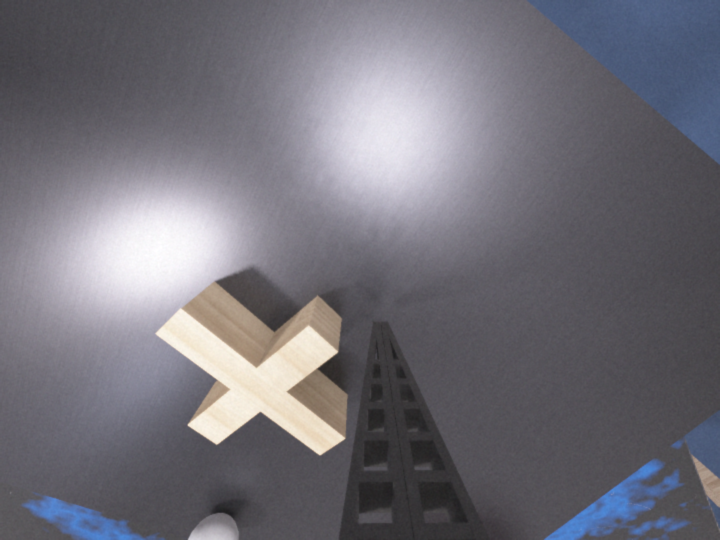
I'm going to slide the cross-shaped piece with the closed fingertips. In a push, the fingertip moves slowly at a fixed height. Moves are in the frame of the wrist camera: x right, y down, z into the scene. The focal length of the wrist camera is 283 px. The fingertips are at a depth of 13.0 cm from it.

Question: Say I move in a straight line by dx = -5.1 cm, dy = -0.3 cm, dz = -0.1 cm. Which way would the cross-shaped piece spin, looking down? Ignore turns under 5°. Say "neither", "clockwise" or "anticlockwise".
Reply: anticlockwise
